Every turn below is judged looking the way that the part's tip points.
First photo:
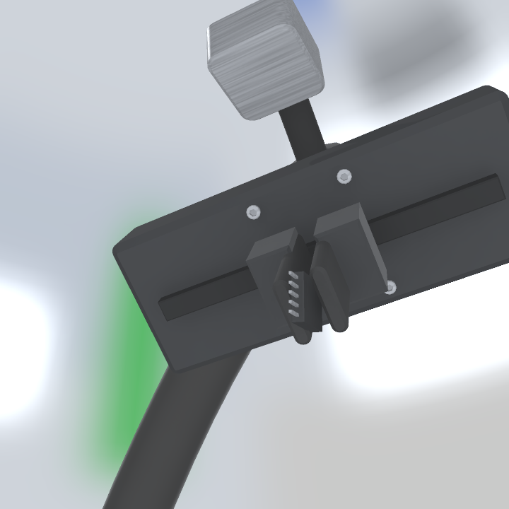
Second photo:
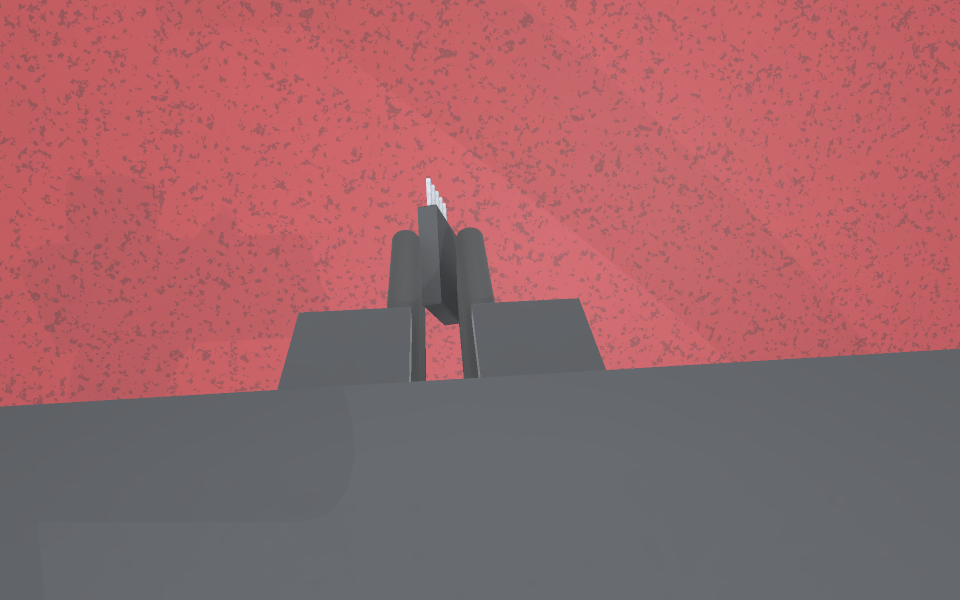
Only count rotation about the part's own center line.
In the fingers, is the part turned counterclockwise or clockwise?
counterclockwise
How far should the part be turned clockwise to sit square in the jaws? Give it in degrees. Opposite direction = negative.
15.4
